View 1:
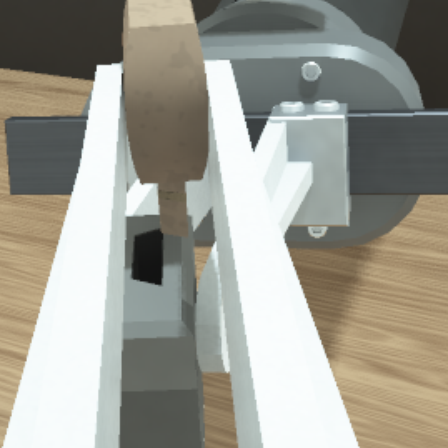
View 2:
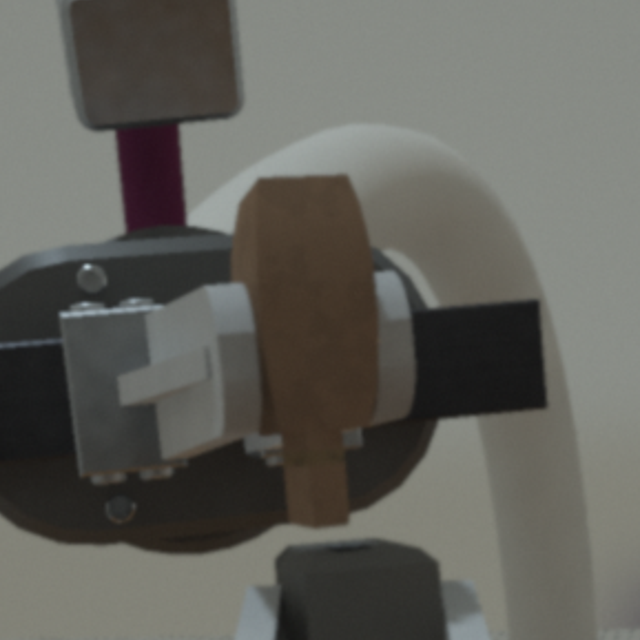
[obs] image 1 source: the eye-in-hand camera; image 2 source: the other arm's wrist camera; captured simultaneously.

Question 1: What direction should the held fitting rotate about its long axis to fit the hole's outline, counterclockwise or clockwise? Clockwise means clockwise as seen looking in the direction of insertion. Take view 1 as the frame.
Clockwise
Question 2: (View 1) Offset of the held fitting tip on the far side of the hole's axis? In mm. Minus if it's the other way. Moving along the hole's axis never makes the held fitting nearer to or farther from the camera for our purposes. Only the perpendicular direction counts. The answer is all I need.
6
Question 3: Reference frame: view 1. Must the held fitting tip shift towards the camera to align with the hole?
Yes
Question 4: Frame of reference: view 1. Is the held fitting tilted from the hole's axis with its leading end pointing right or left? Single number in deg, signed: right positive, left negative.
-1
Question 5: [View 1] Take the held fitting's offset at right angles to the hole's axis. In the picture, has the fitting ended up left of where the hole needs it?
No
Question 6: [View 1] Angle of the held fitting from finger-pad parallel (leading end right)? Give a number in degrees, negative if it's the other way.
1
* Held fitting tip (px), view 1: (172,214)
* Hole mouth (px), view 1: (147,255)
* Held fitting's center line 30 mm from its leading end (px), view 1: (160,22)
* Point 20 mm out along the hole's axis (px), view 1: (137,131)
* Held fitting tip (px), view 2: (320,524)
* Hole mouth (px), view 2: (348,547)
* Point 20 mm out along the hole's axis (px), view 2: (333,351)
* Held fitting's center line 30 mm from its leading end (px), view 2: (292,211)
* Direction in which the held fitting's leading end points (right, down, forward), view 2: [0.08, 0.99, 0.11]
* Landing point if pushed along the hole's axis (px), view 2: (322,553)
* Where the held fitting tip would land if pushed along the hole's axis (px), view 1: (173,230)
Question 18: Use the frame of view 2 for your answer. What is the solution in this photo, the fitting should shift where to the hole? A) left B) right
B
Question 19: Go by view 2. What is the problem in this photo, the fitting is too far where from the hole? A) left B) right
A
